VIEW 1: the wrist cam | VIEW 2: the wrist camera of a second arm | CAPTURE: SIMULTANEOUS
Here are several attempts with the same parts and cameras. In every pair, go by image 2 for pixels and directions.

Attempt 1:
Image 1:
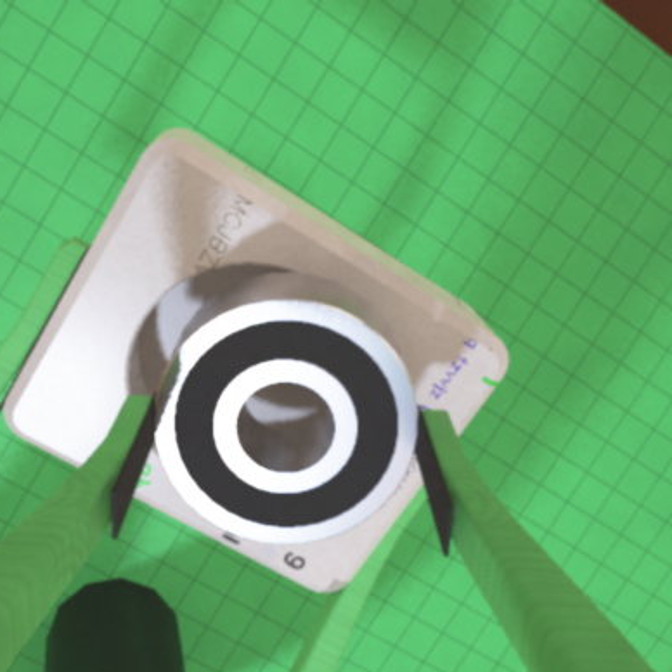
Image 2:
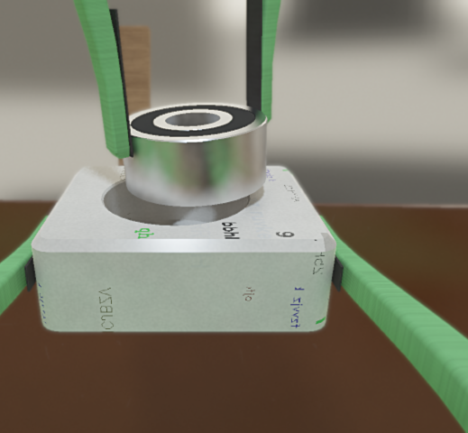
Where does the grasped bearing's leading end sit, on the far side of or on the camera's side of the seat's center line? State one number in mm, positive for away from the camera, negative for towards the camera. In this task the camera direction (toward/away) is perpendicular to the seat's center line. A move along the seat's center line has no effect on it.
4
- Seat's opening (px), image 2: [175, 194]

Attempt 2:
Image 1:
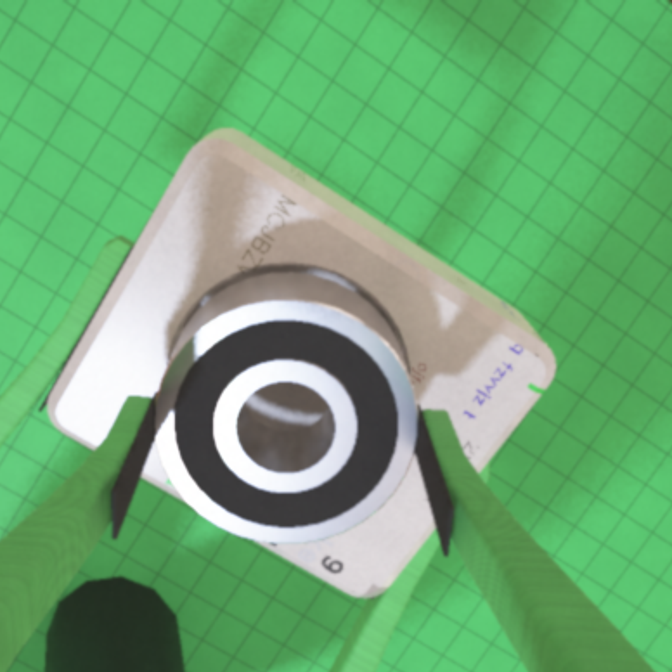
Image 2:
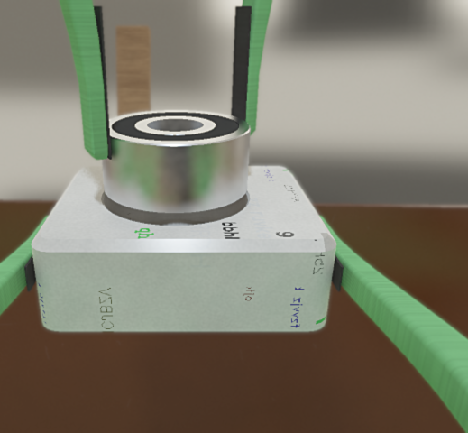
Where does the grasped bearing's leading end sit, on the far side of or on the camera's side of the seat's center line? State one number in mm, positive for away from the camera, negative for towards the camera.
0
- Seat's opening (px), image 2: [175, 194]

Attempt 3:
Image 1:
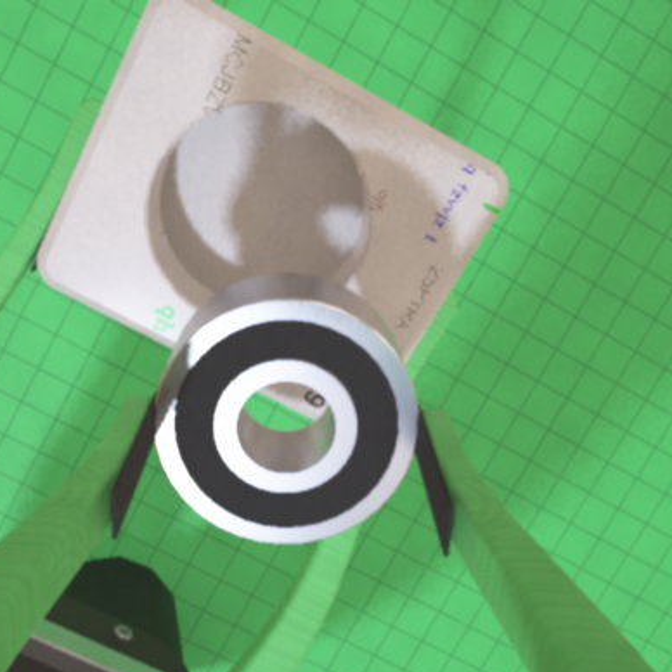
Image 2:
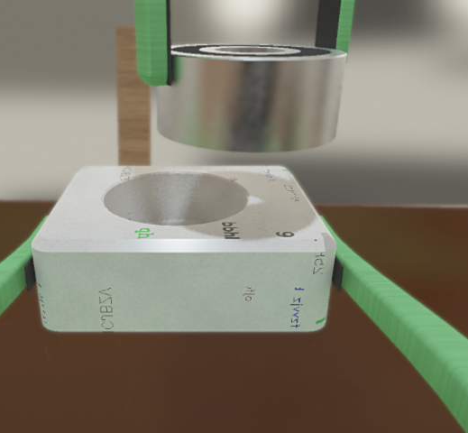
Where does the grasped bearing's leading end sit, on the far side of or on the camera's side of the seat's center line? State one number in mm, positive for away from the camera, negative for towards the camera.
-18
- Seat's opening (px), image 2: [175, 194]

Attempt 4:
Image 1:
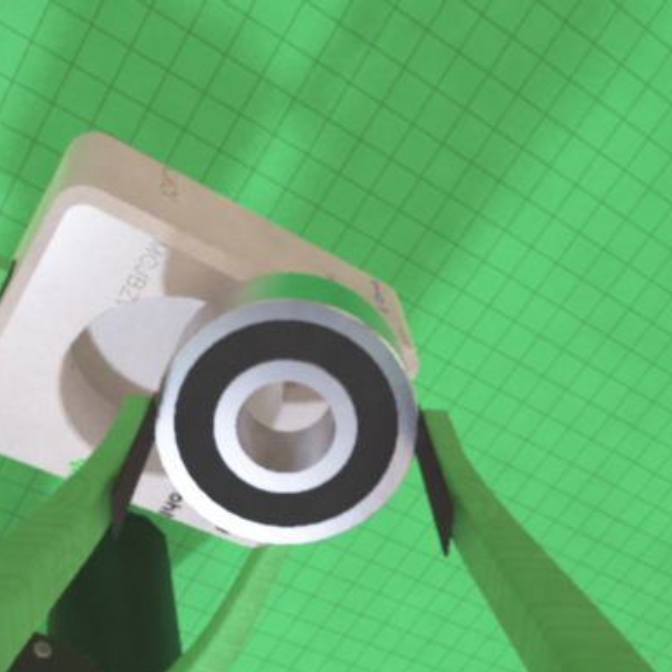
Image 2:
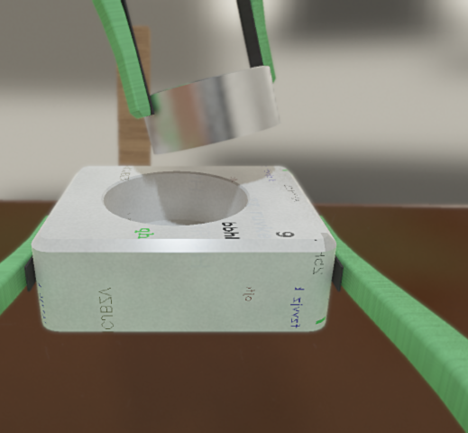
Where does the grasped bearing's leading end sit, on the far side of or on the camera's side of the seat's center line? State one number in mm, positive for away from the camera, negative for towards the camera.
19
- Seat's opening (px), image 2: [175, 194]

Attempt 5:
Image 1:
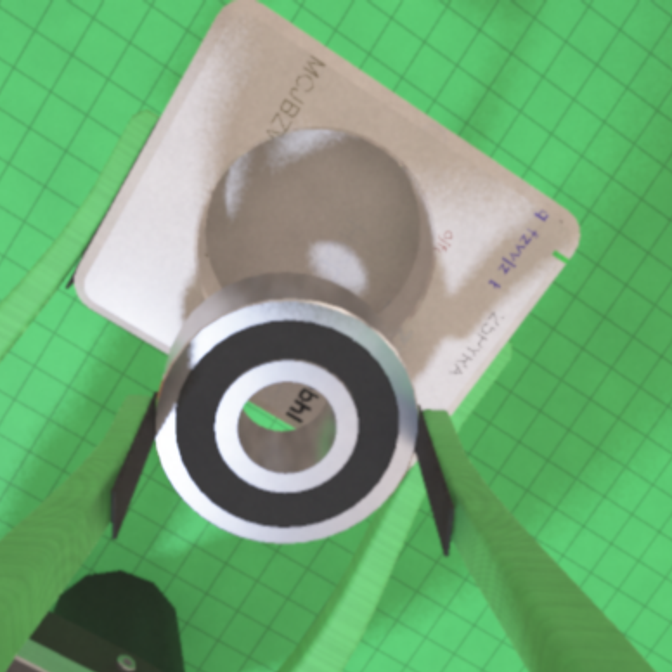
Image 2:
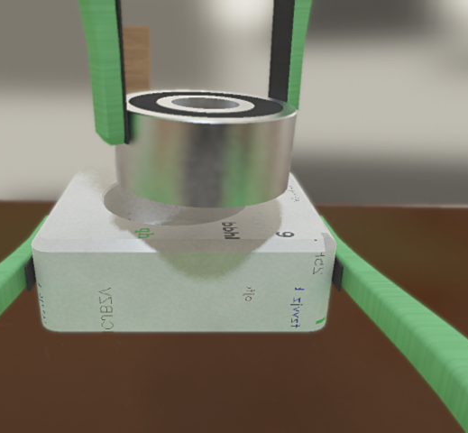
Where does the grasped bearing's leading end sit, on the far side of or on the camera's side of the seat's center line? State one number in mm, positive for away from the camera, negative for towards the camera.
-20
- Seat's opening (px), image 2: [175, 194]

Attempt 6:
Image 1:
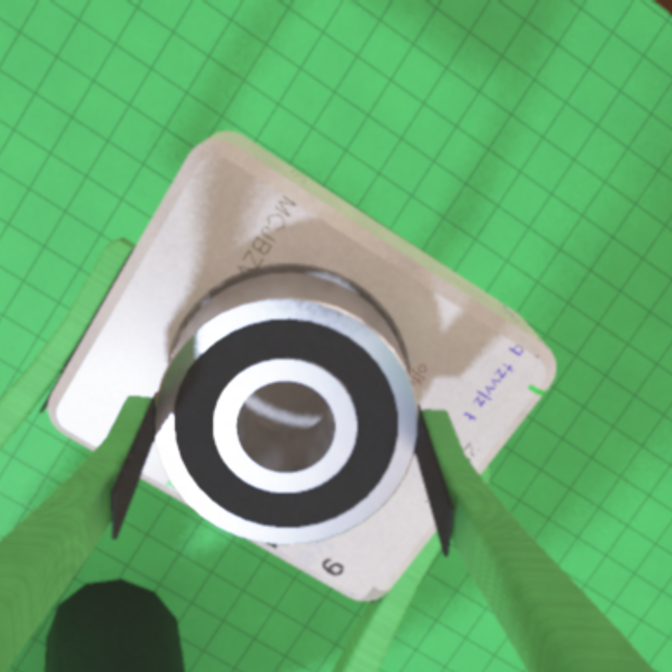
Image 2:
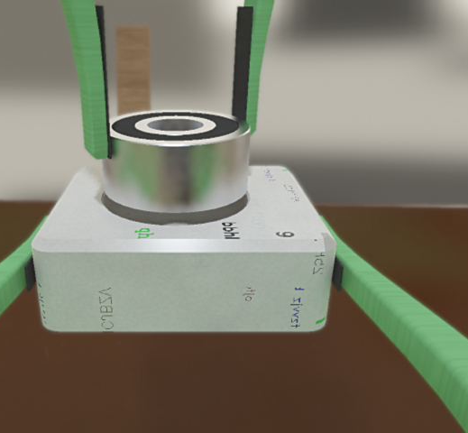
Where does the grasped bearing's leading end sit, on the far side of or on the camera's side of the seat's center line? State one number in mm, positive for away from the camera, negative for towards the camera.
0
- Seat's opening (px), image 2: [175, 194]
